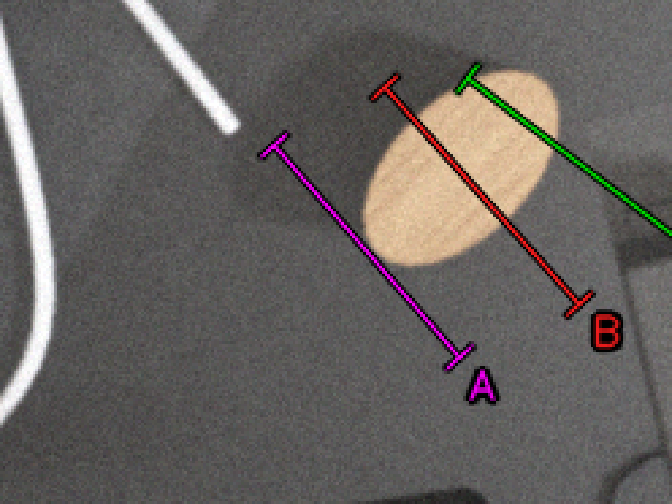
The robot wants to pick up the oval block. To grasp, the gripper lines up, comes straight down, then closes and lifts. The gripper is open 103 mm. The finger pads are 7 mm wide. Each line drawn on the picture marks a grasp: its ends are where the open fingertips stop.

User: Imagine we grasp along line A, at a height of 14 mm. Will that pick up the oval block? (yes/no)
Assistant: no
